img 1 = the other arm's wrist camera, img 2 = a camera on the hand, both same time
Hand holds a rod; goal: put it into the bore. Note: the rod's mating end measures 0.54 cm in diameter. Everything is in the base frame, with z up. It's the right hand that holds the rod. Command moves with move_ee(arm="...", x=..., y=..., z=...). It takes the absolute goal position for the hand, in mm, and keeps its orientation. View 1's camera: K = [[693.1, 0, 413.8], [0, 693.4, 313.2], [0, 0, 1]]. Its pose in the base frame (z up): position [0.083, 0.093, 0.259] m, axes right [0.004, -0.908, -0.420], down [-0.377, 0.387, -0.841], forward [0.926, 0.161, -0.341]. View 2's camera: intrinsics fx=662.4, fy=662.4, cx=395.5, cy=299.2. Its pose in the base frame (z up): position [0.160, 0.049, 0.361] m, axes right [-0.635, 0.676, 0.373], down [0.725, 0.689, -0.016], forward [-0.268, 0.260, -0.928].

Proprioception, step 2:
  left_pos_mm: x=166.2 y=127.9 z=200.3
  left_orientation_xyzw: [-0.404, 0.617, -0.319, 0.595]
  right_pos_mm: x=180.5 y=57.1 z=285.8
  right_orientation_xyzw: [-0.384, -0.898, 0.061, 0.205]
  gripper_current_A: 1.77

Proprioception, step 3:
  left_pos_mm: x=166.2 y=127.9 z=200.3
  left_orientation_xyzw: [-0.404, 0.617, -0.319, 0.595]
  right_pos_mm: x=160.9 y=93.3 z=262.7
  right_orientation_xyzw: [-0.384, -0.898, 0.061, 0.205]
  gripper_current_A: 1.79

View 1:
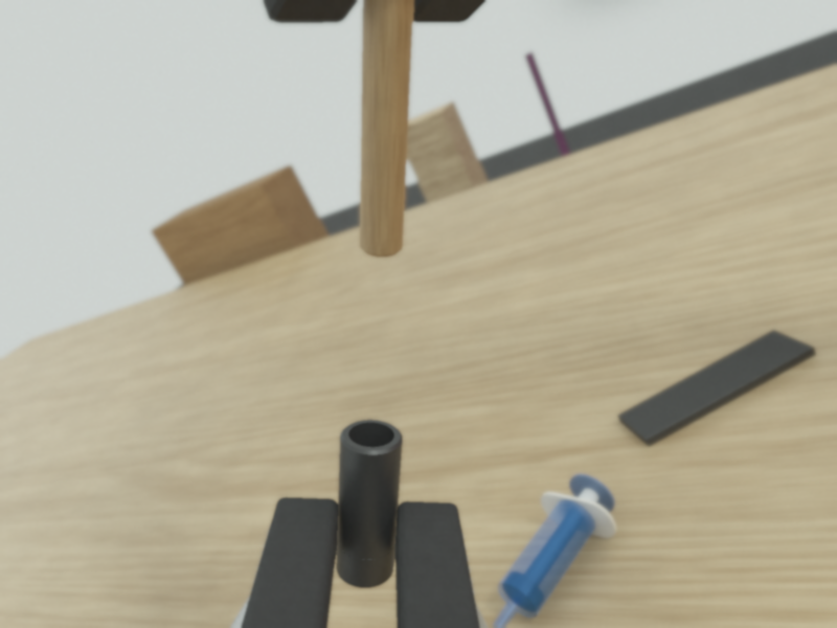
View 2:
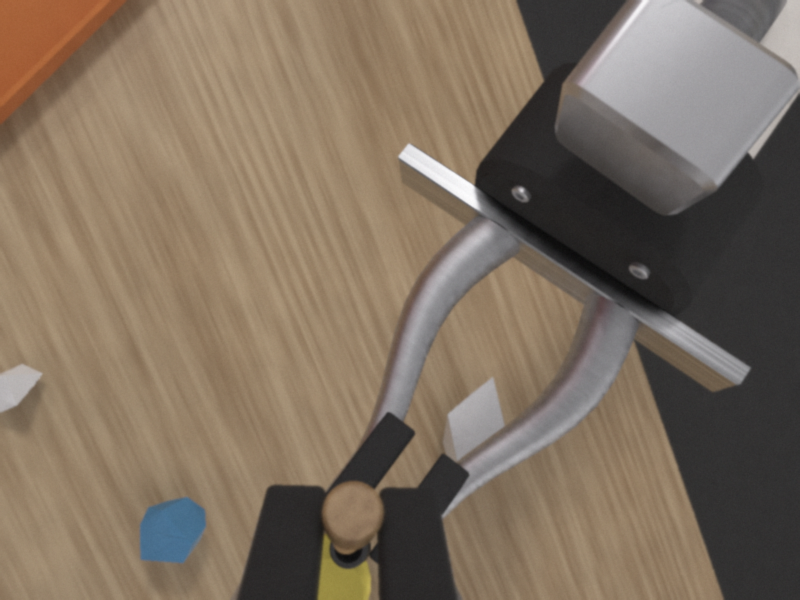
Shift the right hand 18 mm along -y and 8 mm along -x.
move_ee(arm="right", x=152.9, y=75.3, z=262.7)

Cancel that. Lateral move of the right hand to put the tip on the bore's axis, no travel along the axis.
move_ee(arm="right", x=163.2, y=93.4, z=262.8)
